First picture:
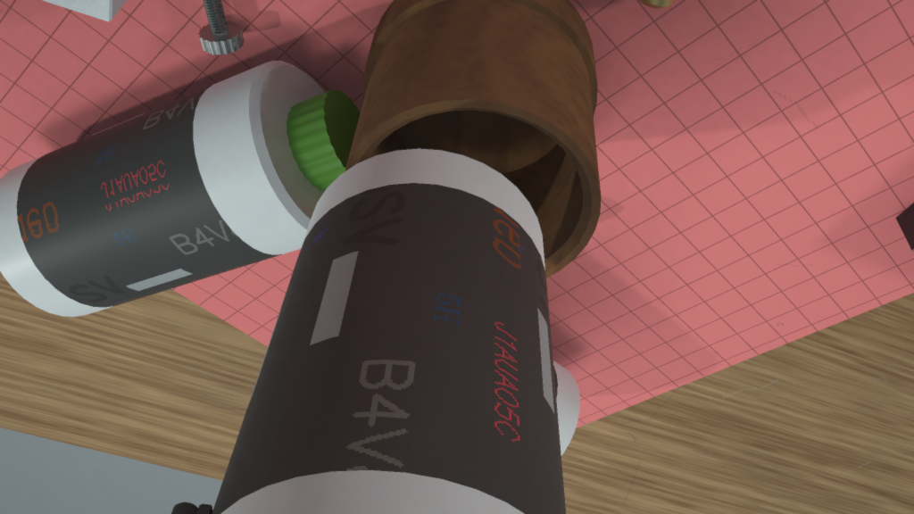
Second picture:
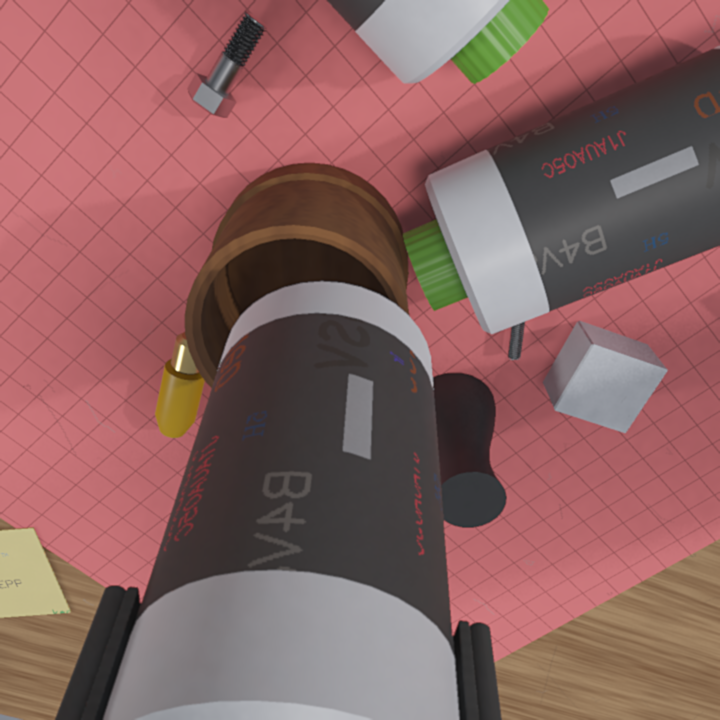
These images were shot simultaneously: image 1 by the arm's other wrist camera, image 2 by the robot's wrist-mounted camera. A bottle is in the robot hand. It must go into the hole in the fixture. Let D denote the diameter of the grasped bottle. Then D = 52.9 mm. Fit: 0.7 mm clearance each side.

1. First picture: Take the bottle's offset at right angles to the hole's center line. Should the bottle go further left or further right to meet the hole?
right
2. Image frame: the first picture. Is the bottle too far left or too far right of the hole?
left
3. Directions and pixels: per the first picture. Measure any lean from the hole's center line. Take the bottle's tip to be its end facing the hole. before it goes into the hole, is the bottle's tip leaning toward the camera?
no
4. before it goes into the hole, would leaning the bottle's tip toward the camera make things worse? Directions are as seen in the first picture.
no
